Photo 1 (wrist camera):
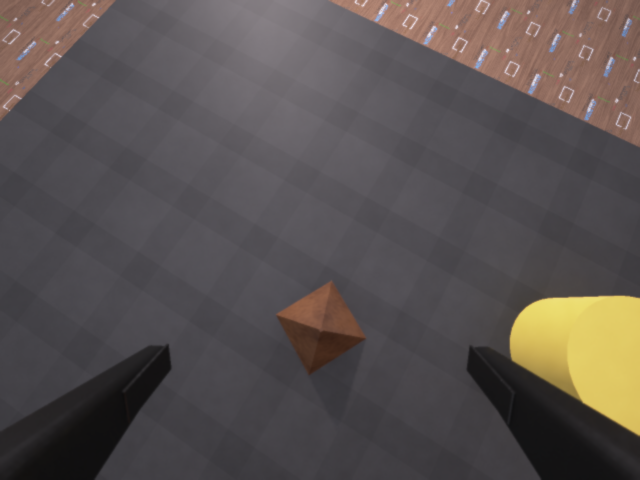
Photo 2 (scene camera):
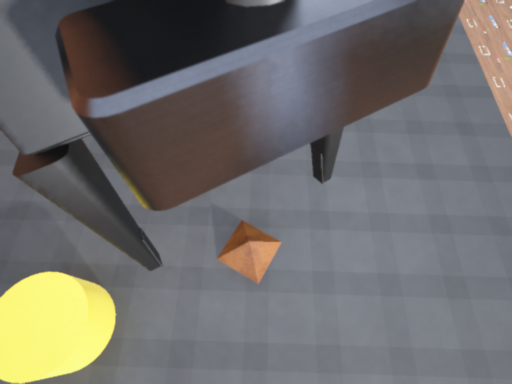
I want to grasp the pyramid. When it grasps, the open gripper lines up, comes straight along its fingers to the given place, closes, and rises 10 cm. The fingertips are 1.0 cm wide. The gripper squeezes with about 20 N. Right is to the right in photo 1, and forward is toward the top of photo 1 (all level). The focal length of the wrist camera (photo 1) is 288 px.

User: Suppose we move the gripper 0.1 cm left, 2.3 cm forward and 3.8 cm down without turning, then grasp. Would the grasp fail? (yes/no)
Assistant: yes
